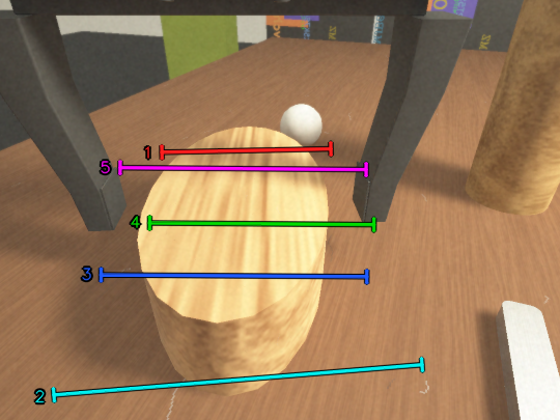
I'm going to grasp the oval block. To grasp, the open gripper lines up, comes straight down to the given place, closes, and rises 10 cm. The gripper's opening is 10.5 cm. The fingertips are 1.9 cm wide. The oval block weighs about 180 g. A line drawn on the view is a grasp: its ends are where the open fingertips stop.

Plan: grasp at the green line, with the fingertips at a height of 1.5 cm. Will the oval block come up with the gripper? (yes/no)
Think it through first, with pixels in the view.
Open fingertips: (149, 222) and (373, 224)
Way in: clear.
The fingers overlap it by 2.0 cm from their tips.
Width at the pads: 7.5 cm
Once gripped, the pads press on it head-on.
Weight: about 180 g
Center of mass: (241, 221), 0.2 cm horizontally from the middle of where it's gripped
The pads can hold that.
Answer: yes
